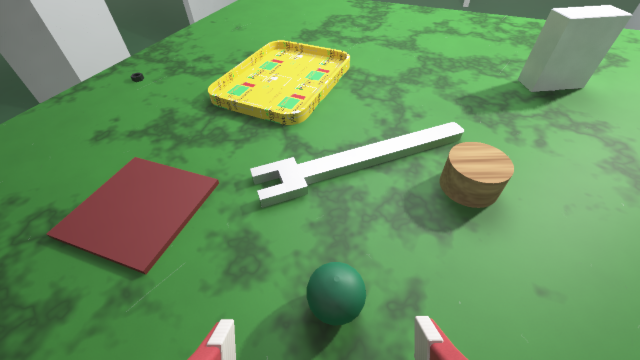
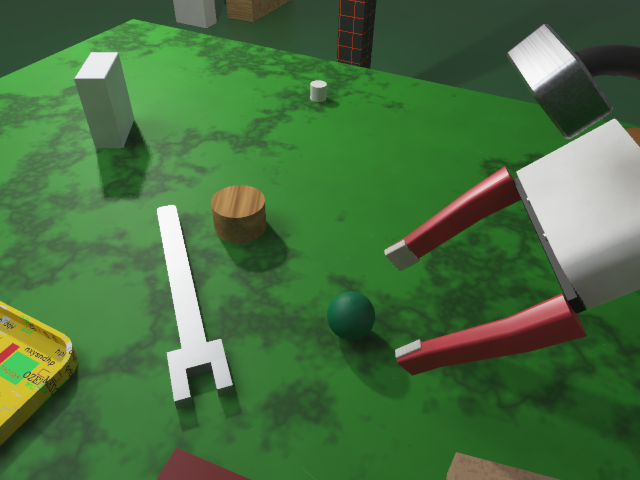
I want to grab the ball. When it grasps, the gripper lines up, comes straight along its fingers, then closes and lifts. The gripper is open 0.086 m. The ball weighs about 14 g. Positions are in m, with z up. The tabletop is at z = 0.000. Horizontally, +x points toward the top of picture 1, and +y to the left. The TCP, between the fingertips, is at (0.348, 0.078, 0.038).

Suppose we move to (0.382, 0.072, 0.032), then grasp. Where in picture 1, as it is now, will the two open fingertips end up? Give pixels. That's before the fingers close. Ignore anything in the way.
(260, 279) and (410, 277)

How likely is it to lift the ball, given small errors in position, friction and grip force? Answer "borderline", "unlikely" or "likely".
borderline

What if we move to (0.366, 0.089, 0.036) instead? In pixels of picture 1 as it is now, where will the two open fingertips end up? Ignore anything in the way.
(221, 303) and (384, 300)

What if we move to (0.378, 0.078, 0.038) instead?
(245, 280) and (402, 277)

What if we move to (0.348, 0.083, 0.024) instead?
(232, 349) and (399, 346)
